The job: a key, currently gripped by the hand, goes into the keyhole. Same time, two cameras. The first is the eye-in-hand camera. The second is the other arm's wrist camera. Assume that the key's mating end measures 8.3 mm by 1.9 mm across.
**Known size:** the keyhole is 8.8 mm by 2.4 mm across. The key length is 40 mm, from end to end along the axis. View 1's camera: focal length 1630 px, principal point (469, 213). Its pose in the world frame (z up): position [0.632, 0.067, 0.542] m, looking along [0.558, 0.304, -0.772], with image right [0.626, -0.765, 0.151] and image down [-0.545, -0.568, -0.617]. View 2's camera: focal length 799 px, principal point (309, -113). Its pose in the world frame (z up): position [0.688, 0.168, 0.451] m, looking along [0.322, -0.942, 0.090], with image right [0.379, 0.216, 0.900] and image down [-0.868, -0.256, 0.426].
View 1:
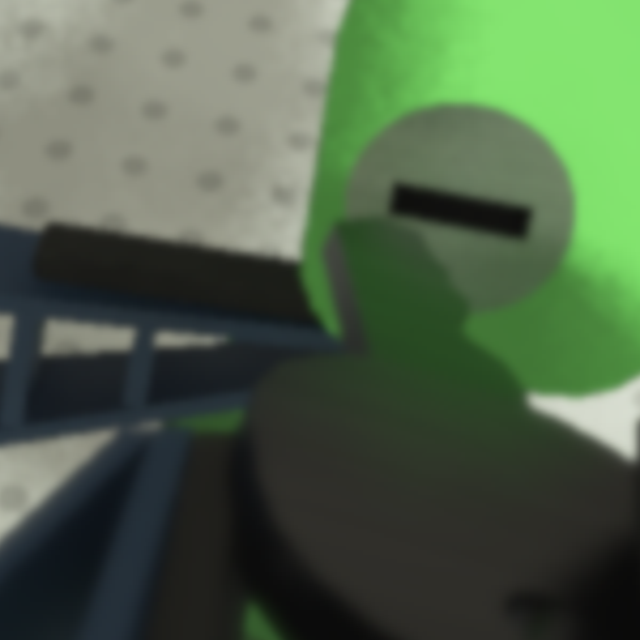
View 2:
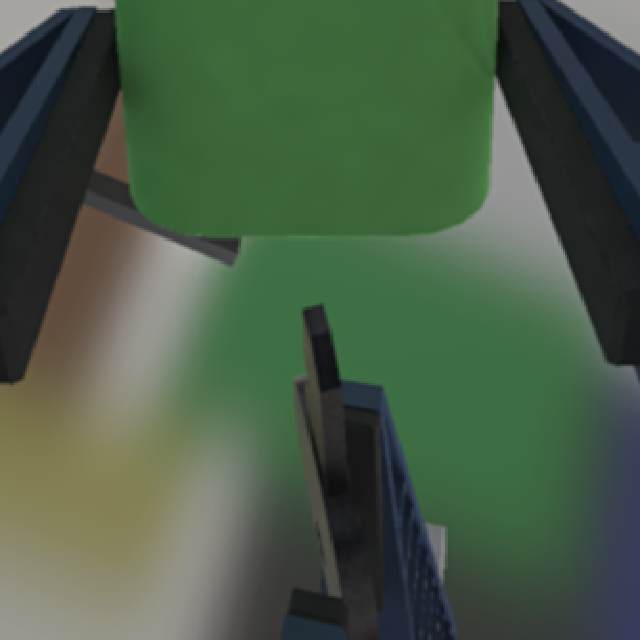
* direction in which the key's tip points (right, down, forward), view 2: [-0.06, -0.89, -0.46]
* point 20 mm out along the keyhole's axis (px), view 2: (285, 362)
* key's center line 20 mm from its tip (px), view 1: (458, 430)
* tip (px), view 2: (316, 319)
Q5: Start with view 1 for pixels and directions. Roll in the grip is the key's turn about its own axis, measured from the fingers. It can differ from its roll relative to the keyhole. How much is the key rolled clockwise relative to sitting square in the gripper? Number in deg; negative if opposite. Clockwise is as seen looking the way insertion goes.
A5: +26
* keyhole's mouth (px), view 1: (460, 210)
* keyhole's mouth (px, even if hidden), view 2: (279, 166)
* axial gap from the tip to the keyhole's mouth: 12 mm
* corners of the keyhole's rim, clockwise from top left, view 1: (393, 180), (534, 207), (526, 241), (386, 214)
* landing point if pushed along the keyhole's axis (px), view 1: (409, 156)
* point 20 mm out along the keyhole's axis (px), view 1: (441, 369)
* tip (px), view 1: (391, 237)
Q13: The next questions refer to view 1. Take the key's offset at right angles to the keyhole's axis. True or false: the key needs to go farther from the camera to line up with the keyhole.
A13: True
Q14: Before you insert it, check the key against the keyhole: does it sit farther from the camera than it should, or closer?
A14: Closer
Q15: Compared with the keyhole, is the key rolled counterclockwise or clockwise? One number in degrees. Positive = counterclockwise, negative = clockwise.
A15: -14
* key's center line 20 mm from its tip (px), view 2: (327, 455)
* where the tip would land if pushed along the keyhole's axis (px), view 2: (314, 193)
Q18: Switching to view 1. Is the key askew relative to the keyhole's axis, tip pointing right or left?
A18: left
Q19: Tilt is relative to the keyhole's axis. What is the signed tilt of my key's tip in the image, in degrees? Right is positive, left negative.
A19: -13°
